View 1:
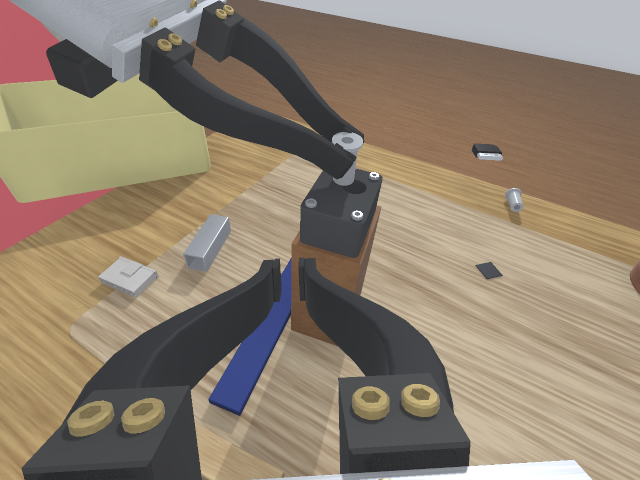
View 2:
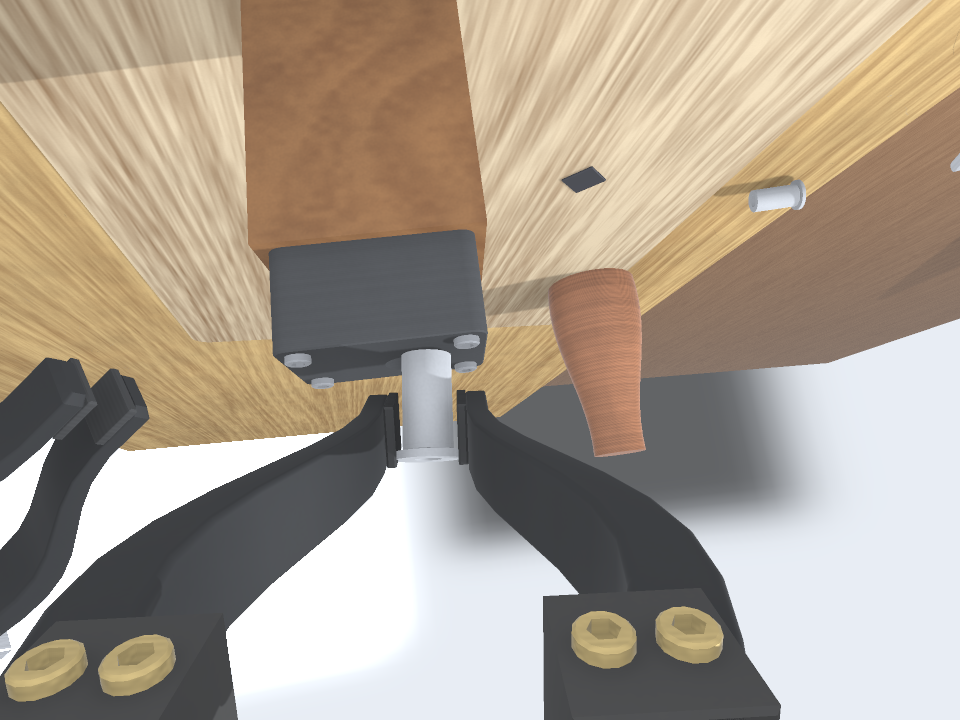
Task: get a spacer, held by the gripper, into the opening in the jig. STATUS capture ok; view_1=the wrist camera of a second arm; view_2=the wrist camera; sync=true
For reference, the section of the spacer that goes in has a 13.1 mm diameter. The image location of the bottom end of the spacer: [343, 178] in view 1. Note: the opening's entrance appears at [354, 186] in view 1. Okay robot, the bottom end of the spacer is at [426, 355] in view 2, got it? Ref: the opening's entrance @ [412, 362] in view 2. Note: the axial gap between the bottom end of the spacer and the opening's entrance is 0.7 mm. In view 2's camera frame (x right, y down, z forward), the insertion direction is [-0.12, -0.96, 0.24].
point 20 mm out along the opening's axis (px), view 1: [358, 158]
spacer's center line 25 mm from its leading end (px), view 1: [347, 143]
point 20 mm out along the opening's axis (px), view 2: [419, 433]
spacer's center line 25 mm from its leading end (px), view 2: [428, 449]
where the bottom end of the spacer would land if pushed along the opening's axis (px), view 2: [425, 353]
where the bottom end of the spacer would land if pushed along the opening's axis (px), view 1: [343, 179]

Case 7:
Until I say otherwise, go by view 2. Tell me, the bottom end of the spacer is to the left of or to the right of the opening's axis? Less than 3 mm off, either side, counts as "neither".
right

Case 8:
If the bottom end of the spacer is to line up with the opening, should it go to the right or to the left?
left

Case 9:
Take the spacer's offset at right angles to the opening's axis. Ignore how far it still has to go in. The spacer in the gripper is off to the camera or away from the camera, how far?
To the camera, 8.6 mm.

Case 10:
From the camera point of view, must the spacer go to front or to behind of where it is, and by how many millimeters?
To behind, 8.6 mm
